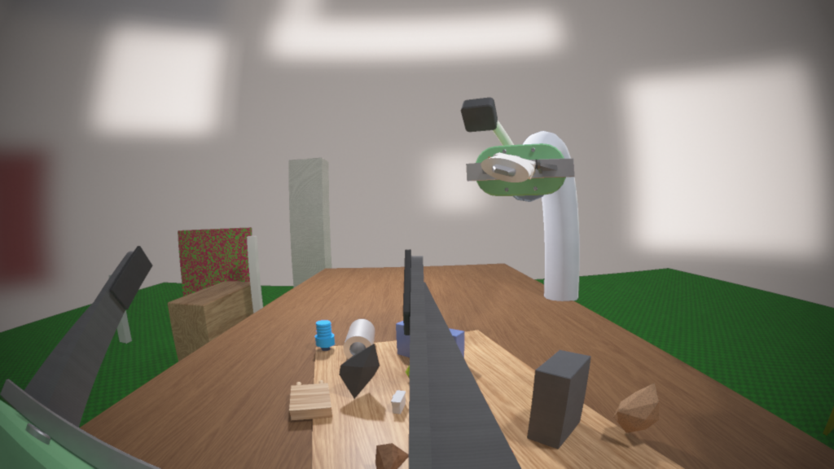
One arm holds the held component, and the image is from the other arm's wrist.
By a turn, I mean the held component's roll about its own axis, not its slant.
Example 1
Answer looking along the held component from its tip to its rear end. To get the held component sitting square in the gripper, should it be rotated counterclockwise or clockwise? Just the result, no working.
counterclockwise
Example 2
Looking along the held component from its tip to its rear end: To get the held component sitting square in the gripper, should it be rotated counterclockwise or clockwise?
counterclockwise
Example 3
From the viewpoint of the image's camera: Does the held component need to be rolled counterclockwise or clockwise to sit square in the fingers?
counterclockwise
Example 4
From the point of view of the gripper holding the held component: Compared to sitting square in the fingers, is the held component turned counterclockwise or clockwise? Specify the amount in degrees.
17 degrees counterclockwise
